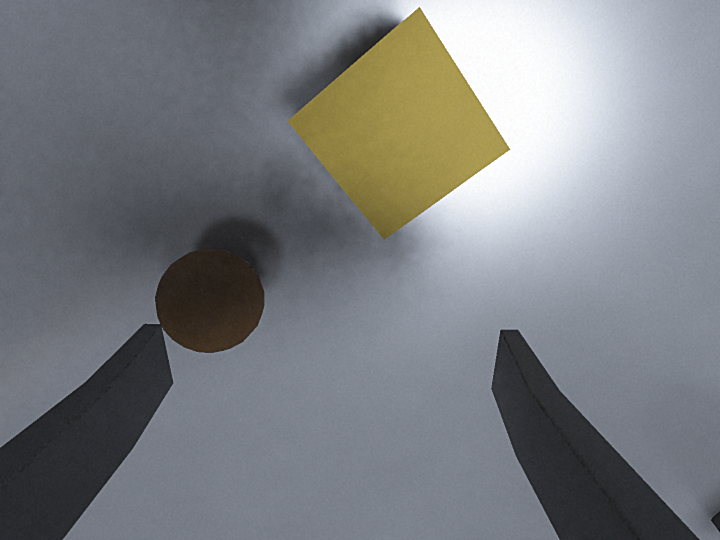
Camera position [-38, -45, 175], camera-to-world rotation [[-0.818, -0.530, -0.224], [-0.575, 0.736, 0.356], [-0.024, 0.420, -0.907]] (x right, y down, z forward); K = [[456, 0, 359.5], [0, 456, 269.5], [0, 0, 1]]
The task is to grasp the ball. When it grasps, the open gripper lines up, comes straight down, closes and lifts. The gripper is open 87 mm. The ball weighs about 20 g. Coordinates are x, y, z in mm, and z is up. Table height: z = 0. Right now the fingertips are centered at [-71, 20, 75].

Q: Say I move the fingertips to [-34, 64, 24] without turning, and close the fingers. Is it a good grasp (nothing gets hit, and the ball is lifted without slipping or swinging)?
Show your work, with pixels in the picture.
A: Open fingertips: [84, 306] and [309, 309]
Their height above the table: 24 mm
Way in: clear.
The fingers overlap it by 16 mm from their tips.
Width at the pads: 39 mm
Once gripped, the pads press on it about 10° from head-on.
Weight: about 20 g
Center of mass: [211, 300], 1 mm horizontally from the middle of where it's gripped
The pads can hold that.
Answer: Yes
